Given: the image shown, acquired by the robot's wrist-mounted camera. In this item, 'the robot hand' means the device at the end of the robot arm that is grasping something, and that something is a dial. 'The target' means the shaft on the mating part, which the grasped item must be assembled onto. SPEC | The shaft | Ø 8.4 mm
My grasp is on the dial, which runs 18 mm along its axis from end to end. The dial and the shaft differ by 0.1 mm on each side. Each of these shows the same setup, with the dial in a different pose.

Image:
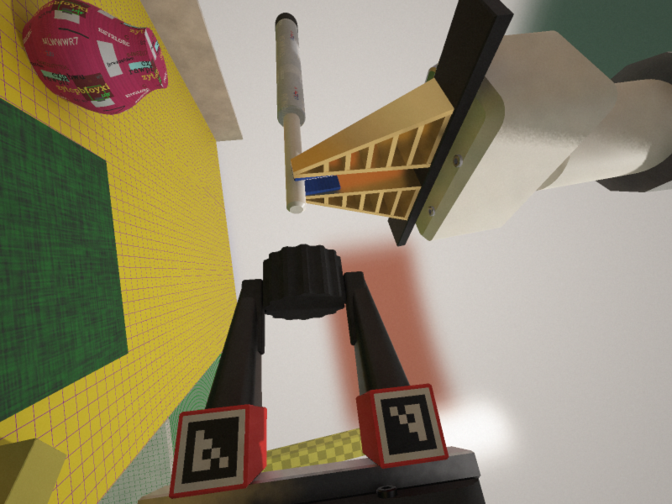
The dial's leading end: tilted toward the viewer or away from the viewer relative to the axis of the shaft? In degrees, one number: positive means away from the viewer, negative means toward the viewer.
0

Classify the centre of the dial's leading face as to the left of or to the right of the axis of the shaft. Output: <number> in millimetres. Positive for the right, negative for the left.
+1

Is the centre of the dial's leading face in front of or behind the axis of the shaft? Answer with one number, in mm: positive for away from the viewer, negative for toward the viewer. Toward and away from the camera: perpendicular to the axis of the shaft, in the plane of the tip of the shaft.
-1

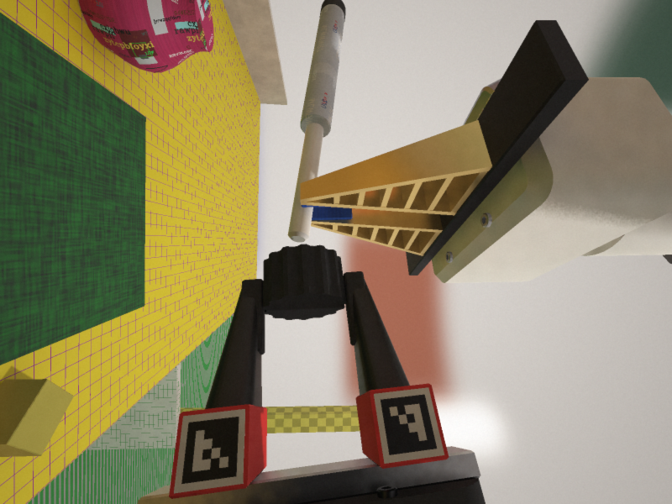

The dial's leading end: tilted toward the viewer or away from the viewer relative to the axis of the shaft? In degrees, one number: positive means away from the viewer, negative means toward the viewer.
+7

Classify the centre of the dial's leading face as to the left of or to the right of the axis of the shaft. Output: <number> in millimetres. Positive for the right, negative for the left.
+3

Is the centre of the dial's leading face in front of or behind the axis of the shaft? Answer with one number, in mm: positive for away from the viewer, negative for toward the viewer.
0

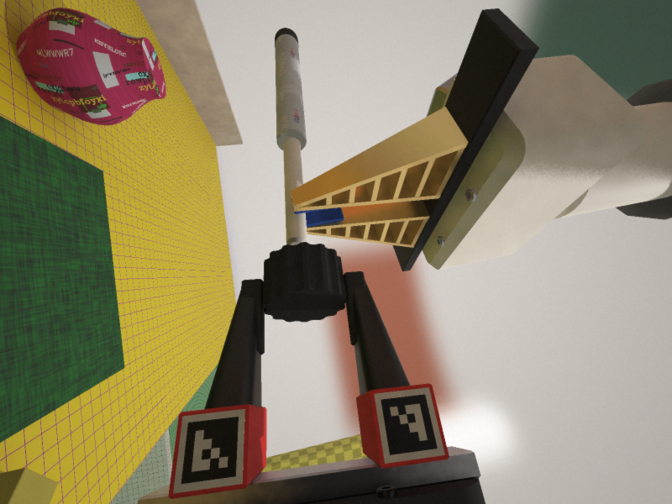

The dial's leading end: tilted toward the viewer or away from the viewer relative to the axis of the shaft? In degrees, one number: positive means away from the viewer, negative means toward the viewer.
+4

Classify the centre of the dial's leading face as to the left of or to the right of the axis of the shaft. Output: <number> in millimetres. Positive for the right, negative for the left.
+2

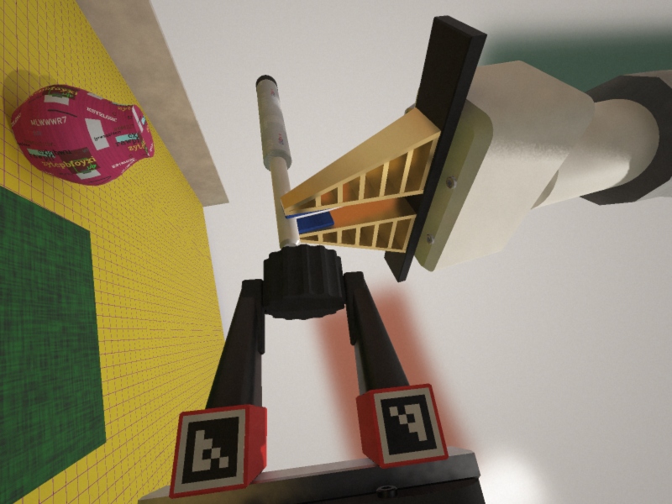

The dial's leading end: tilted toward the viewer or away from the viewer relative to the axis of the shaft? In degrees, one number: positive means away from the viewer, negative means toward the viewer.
-10

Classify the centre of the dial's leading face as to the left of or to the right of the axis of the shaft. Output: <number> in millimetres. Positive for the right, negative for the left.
+4

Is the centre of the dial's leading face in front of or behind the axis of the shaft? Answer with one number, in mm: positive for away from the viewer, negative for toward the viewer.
0

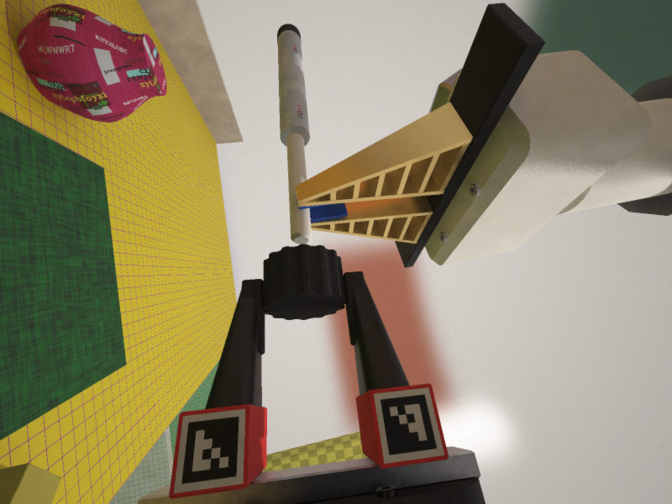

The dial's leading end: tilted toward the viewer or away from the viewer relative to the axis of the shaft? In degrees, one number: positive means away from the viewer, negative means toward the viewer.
0

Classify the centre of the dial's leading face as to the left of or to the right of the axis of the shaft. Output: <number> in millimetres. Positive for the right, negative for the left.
0

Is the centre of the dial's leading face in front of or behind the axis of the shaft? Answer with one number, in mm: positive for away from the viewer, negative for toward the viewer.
0

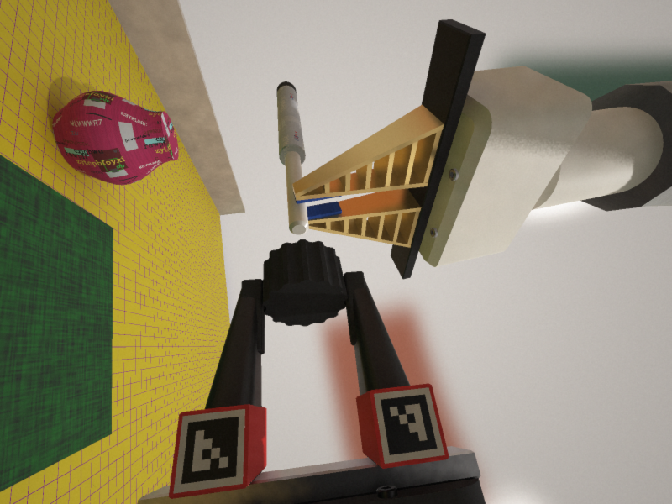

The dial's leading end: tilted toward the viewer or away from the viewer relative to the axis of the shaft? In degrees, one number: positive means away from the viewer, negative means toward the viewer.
0

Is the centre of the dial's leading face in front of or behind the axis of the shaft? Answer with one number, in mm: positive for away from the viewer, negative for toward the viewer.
+1

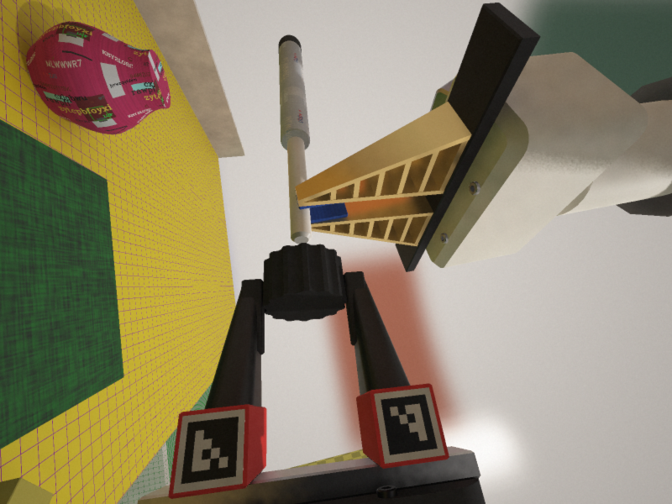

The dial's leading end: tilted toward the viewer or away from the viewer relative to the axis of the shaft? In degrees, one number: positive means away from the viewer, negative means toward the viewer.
0

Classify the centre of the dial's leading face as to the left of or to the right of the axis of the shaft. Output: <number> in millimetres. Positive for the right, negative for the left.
0

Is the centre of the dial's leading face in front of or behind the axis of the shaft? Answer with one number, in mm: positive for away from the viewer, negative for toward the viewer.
+1

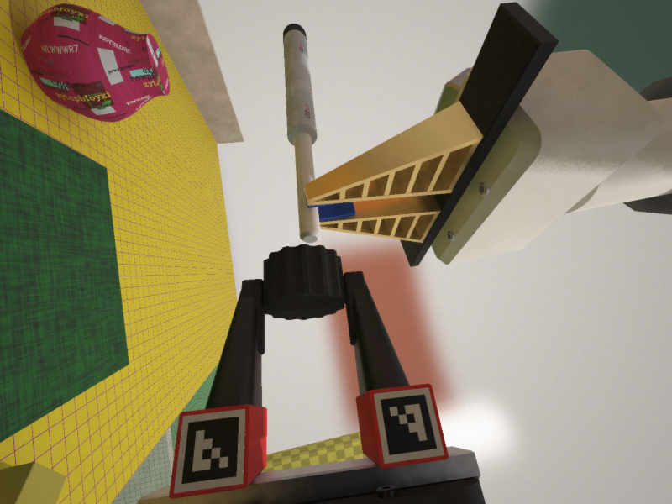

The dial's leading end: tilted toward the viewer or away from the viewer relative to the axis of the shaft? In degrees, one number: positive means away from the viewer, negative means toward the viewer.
0

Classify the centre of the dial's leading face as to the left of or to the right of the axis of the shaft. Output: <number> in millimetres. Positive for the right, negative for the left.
-4
